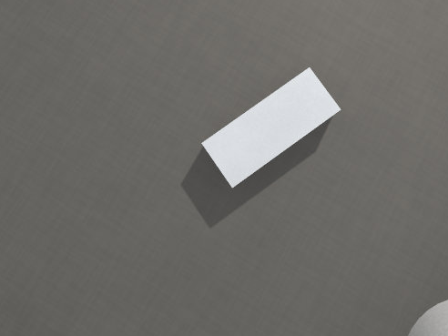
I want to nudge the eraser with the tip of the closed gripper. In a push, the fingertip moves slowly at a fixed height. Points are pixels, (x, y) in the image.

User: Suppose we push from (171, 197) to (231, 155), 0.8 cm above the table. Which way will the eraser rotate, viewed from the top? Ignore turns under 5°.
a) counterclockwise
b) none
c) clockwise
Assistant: b
